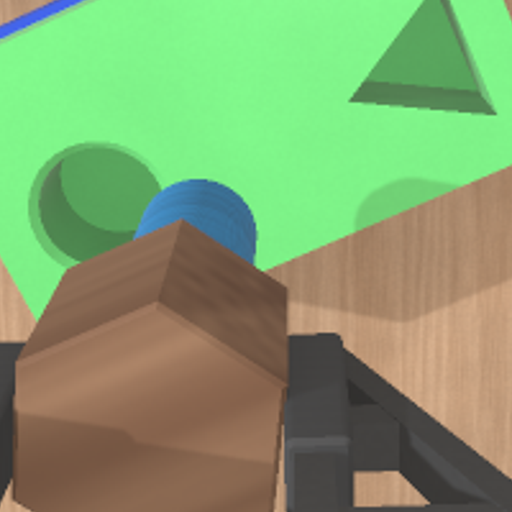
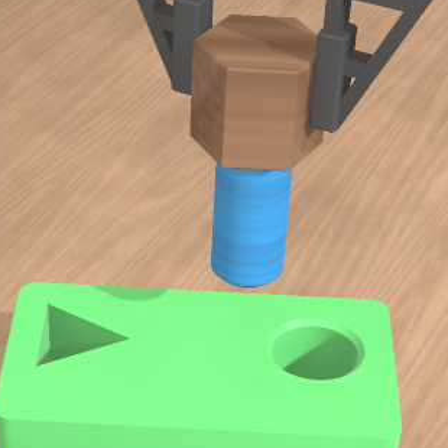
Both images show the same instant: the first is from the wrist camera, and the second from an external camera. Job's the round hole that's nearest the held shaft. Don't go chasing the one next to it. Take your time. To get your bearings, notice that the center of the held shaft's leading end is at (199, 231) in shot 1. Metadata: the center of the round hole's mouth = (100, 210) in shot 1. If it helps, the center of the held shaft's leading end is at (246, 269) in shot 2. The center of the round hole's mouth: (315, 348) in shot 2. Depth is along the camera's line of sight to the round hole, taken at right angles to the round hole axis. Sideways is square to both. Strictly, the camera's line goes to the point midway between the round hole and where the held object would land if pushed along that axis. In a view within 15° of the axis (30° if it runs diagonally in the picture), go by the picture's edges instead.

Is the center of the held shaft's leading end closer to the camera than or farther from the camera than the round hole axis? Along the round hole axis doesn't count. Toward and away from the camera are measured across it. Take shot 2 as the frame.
farther
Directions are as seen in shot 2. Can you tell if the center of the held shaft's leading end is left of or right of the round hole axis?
left
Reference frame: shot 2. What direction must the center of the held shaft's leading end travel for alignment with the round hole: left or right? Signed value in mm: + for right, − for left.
17
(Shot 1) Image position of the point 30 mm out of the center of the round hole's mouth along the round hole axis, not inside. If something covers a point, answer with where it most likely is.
(59, 286)
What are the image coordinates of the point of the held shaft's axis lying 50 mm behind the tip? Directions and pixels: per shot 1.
(154, 416)
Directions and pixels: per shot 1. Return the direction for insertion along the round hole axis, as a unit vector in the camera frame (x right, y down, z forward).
[-0.02, -0.25, 0.97]
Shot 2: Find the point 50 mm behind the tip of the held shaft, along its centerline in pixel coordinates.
(261, 65)
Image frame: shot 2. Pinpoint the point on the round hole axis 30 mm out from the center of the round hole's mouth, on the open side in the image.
(328, 240)
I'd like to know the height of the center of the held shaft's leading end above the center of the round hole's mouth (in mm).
18 mm
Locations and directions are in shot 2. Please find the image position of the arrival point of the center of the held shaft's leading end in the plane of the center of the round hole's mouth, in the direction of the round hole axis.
(242, 333)
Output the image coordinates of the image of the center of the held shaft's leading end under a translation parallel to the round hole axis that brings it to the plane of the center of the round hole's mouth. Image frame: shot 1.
(209, 191)
